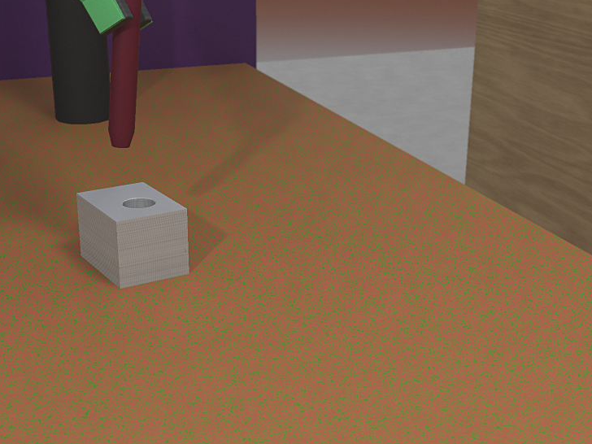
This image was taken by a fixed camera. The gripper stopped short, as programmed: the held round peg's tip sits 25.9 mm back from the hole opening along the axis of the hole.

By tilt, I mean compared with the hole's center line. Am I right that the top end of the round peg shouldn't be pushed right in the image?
Yes
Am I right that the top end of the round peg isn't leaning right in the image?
No
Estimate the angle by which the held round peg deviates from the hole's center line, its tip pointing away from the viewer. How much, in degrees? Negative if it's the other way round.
-3
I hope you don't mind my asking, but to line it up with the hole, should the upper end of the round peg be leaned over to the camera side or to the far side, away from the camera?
Camera side
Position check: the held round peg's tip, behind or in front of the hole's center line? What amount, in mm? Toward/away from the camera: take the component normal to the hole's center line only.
behind, 16.1 mm
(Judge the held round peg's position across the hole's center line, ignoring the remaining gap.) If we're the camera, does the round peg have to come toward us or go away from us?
toward us
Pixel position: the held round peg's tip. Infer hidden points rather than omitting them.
(120, 146)
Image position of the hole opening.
(138, 202)
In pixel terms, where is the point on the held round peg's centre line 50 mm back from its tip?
(125, 48)
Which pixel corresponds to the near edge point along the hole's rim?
(139, 207)
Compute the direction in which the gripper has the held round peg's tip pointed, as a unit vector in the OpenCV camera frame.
[-0.09, 0.94, 0.33]
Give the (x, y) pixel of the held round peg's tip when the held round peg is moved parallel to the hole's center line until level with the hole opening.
(123, 193)
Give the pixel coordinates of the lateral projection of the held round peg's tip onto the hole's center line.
(136, 153)
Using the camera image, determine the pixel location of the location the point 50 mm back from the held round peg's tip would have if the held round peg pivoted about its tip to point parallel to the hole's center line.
(115, 48)
